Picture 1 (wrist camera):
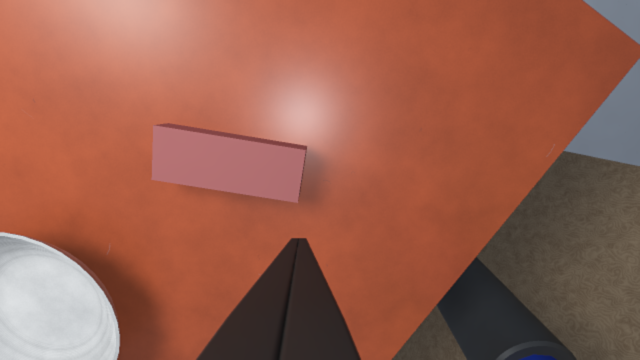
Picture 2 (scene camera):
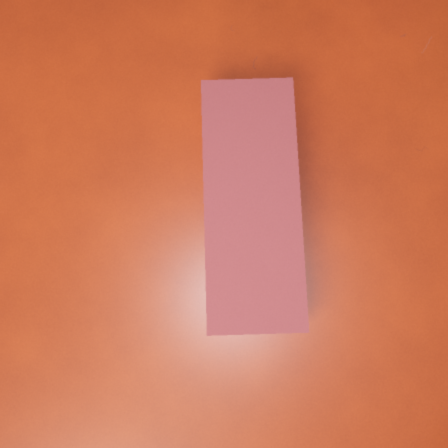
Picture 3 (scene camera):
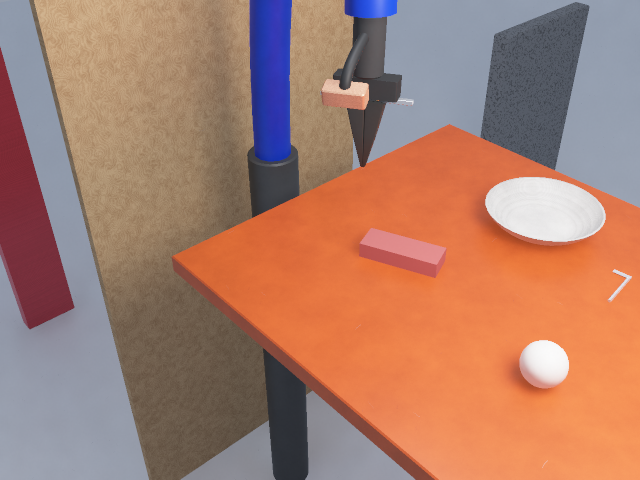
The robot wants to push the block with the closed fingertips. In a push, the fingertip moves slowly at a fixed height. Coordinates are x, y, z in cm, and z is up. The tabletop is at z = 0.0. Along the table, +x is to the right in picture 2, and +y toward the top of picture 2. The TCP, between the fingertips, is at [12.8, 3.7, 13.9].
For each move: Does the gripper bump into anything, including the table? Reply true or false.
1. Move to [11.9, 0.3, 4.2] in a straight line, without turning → false
